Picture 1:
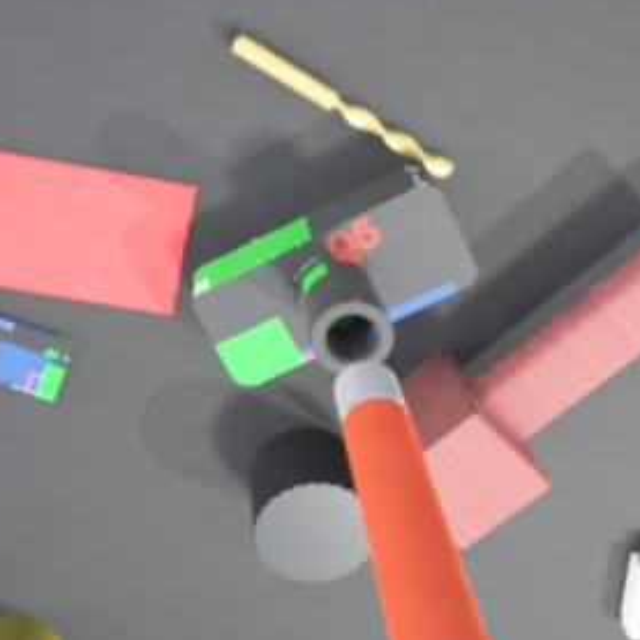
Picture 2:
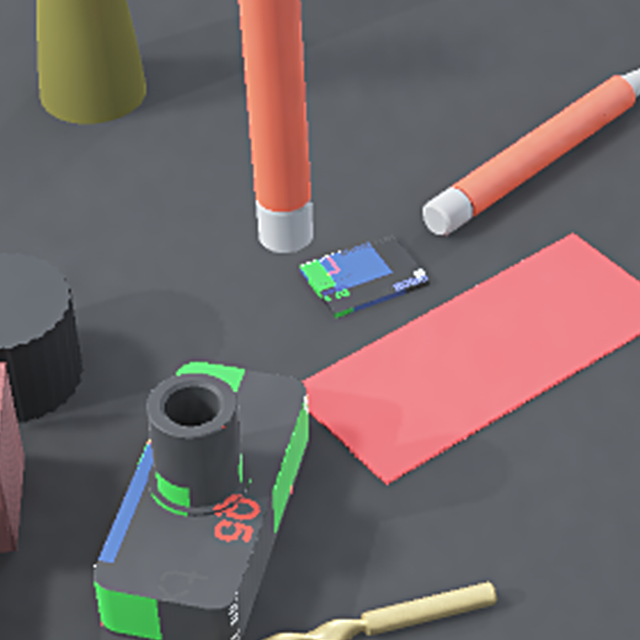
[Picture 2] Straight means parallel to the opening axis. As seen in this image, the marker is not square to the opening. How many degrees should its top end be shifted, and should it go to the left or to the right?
2 degrees, to the right
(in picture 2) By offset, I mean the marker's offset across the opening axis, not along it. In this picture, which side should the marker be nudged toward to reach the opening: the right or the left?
It should be nudged toward the left.
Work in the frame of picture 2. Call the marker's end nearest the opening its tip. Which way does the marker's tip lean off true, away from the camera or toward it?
Toward
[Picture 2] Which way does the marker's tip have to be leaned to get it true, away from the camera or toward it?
Away
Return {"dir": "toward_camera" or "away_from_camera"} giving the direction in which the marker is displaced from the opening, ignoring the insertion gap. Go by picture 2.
{"dir": "toward_camera"}
